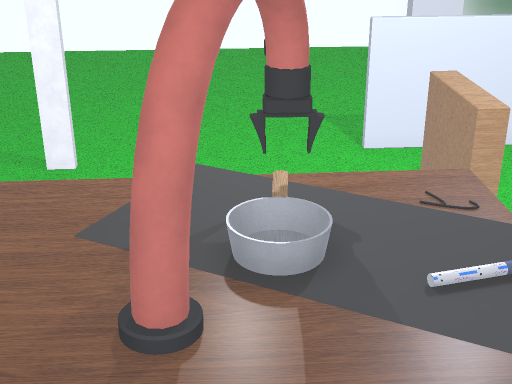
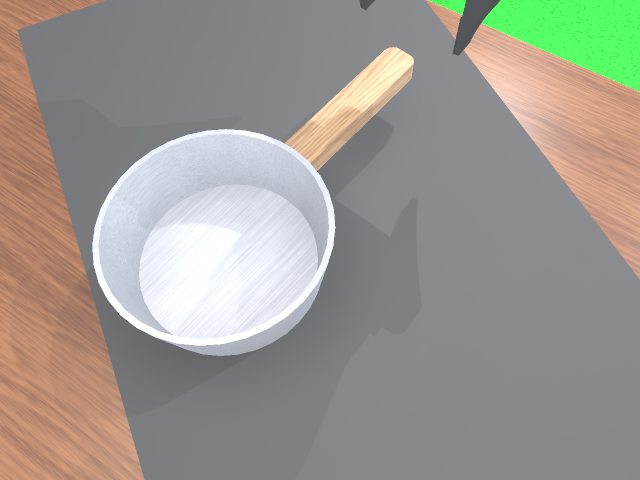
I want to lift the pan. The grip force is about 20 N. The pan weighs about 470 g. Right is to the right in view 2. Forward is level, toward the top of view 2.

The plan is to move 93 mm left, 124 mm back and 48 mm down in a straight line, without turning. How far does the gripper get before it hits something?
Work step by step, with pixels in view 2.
Path of the gripper's tip: (413, 25) to (260, 247)
Height above the table: 77 mm to 29 mm
After 98 mm, a finger hits the pan at (274, 139).
Answer: About 98 mm
